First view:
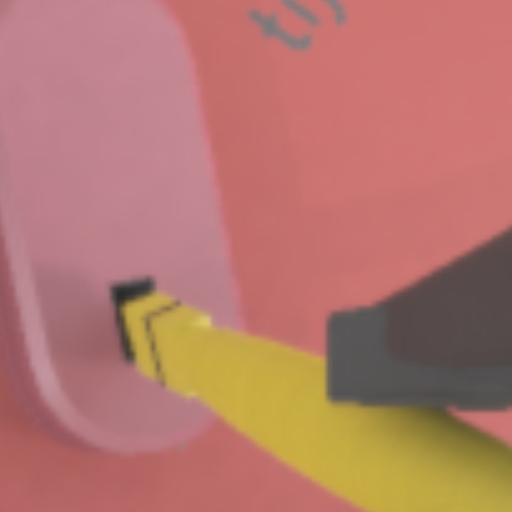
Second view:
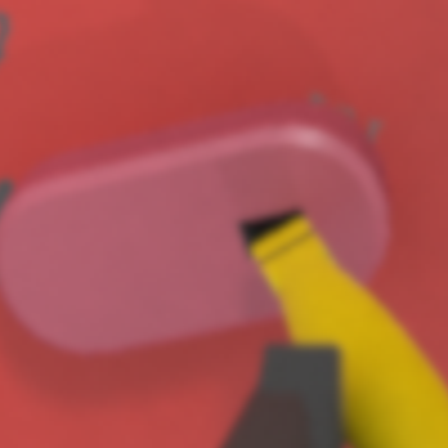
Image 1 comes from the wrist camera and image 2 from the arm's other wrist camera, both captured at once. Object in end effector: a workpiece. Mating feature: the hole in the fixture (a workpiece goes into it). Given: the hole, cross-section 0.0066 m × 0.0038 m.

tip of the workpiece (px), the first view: (147, 331)
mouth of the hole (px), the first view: (139, 320)
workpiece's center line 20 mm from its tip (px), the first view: (265, 390)
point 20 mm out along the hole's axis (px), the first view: (241, 299)
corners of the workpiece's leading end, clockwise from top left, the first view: (121, 305), (156, 290), (172, 355), (138, 370)
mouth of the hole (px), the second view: (274, 233)
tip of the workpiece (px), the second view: (284, 246)
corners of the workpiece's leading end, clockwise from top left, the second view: (250, 247), (303, 216), (318, 244), (265, 275)
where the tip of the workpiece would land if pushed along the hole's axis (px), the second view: (286, 235)
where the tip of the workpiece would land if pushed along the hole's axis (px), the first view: (136, 333)
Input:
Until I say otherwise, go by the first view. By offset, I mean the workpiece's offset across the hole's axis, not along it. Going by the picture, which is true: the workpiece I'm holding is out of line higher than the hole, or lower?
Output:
lower
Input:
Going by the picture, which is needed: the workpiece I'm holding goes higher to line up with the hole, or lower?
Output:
higher
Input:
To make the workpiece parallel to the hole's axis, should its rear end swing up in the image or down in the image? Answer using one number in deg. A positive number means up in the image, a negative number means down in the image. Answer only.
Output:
18
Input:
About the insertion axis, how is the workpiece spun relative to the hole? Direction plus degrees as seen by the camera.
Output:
CCW 11°
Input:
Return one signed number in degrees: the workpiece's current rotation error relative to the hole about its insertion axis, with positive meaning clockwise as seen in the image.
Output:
-11
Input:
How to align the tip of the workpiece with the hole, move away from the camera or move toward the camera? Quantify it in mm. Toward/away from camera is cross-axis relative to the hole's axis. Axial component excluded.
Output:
away, 1 mm
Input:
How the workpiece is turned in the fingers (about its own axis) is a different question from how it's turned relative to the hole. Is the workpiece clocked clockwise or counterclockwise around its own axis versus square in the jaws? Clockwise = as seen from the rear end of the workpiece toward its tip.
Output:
counterclockwise
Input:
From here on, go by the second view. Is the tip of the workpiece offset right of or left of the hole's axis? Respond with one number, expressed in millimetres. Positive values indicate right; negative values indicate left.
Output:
1
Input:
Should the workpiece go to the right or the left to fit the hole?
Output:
It should go to the left.
